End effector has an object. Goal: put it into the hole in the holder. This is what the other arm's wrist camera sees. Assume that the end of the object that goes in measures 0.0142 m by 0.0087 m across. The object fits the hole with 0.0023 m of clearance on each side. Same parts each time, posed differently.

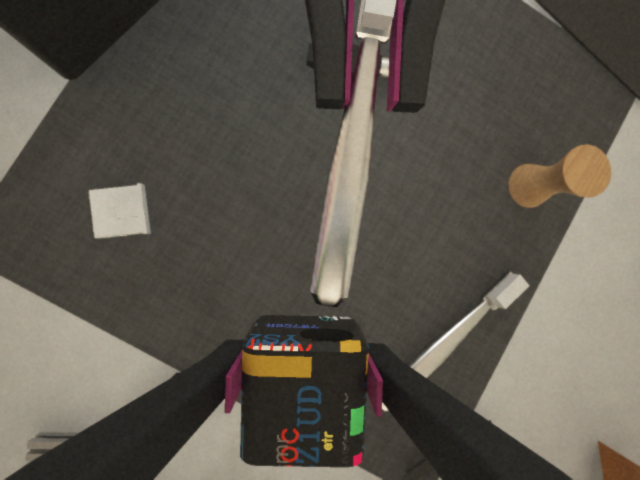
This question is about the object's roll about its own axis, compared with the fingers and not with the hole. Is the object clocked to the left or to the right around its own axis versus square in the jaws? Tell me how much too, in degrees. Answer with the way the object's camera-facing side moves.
0.1° left
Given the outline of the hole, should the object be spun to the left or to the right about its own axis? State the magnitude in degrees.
0.0°
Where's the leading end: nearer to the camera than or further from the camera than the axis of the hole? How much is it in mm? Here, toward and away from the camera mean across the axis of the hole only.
5 mm further
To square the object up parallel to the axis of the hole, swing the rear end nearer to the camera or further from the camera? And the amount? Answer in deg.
1.5° further
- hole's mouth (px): (326, 334)
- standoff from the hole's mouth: 9 mm

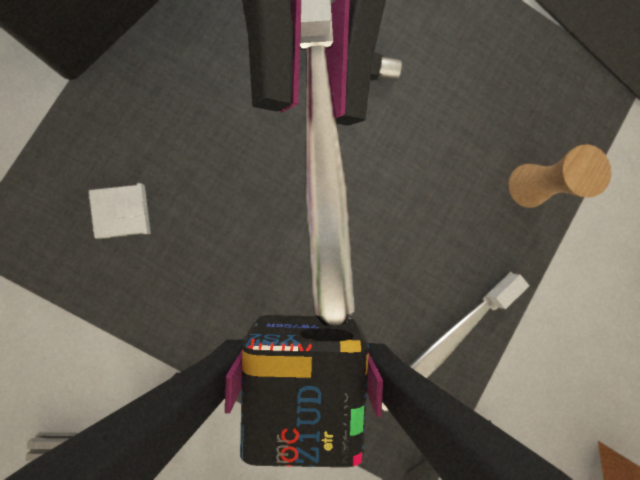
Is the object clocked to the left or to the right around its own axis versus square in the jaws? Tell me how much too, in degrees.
30.9° left
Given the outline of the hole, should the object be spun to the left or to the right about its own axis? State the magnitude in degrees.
0.7° right
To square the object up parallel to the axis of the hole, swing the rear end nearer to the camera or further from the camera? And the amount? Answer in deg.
0.9° further
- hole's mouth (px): (326, 334)
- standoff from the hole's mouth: 4 mm

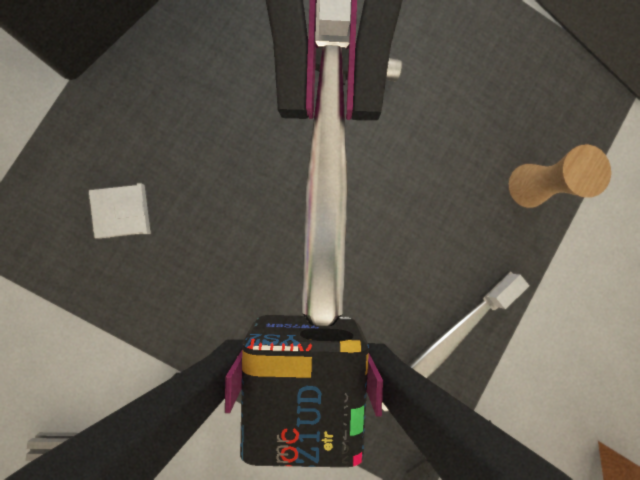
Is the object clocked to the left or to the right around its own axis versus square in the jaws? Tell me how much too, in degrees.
4.0° right
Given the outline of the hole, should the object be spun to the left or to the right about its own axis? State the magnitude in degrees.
0.0°
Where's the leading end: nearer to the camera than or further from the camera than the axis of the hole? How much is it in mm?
1 mm nearer
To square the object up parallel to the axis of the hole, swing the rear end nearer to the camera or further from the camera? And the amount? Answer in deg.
0.0°
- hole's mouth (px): (326, 334)
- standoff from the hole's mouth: 4 mm

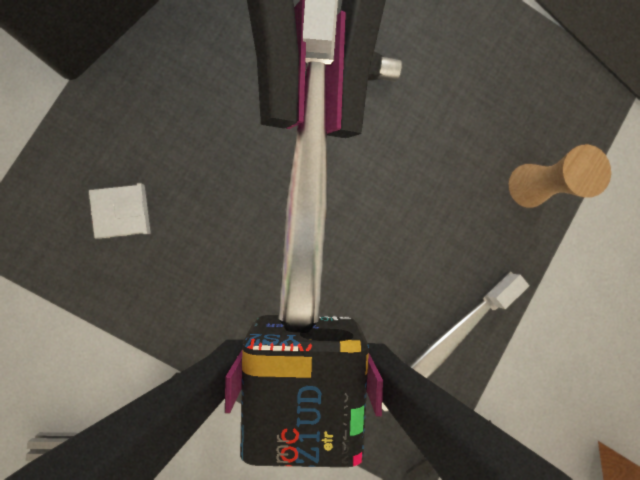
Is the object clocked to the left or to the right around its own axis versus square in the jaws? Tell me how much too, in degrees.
28.2° left
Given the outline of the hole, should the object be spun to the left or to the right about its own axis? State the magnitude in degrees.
0.7° right
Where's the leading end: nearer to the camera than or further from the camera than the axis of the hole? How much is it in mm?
3 mm further
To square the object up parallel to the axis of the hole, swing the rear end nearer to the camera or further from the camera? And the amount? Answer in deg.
0.0°
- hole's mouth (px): (326, 334)
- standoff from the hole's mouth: 0 mm

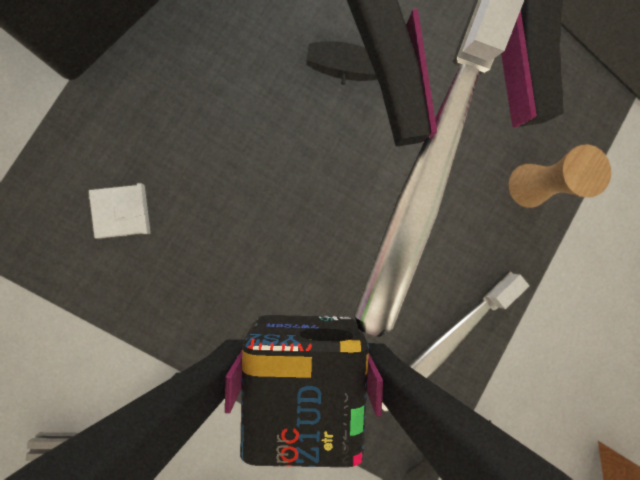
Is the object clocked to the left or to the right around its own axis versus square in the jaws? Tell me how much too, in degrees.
2.1° left
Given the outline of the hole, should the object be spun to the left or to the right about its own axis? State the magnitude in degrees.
0.5° right
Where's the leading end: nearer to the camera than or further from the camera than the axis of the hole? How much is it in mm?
2 mm further
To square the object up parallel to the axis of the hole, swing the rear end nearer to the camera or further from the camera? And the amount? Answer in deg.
2.8° further
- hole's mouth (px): (326, 334)
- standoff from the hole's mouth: 1 mm

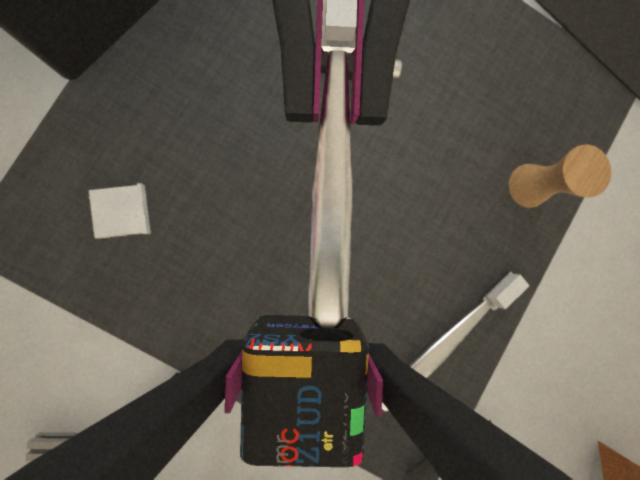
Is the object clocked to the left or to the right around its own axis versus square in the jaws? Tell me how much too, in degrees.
0.0°
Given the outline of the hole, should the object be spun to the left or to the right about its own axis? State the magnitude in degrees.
0.0°
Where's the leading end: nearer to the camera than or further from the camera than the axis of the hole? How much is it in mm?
0 mm
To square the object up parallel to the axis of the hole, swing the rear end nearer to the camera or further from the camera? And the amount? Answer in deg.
0.0°
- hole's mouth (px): (326, 334)
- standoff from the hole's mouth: 3 mm

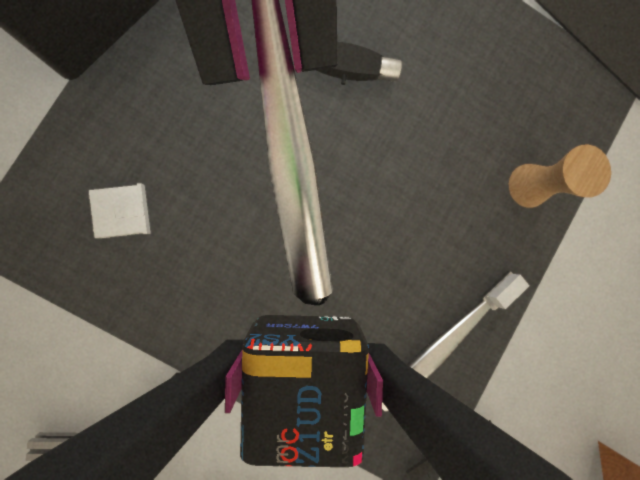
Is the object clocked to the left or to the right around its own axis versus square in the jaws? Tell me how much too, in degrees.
28.8° left
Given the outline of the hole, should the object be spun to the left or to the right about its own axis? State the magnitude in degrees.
28.8° right
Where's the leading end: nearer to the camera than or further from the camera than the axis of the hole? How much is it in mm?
3 mm nearer
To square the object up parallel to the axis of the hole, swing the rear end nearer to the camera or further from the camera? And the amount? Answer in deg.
18.5° further
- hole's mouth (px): (326, 334)
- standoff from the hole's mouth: 12 mm

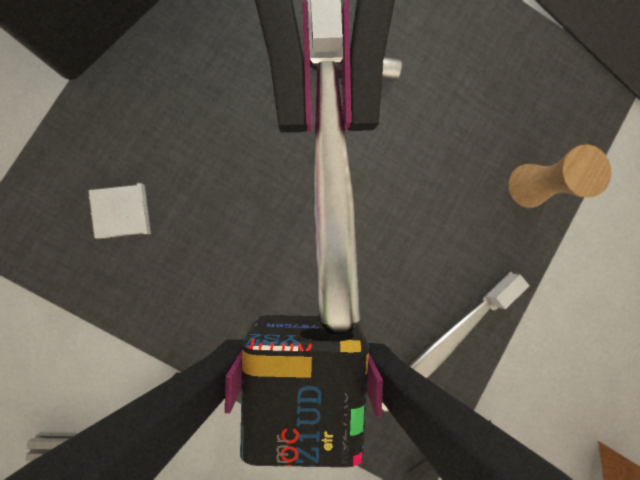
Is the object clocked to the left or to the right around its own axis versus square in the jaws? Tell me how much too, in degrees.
0.0°
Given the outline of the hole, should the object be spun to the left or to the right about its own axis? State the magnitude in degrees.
0.0°
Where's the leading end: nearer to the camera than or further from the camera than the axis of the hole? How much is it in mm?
1 mm further
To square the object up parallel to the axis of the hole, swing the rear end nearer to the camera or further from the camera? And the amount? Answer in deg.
1.4° nearer
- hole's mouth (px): (326, 334)
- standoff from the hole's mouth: 1 mm
